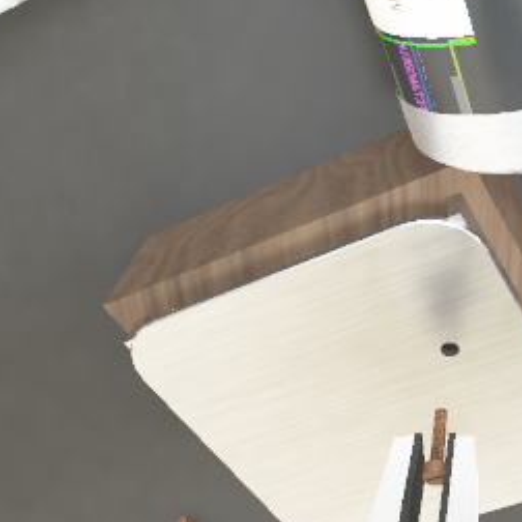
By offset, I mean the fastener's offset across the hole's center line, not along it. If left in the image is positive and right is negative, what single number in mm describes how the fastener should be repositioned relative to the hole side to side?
-1.2 mm
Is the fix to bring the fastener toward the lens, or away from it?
Toward the lens, 8.1 mm.
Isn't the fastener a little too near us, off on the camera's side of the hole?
No
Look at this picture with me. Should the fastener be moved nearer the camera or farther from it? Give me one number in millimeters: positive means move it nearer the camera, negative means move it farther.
+8.1 mm
